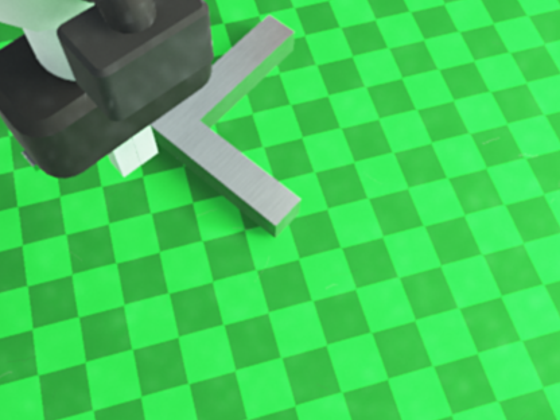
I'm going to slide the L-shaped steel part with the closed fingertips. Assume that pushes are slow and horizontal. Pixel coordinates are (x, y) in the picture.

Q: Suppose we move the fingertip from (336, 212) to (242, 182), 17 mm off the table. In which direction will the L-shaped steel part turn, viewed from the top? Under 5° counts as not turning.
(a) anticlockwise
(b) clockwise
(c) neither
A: b
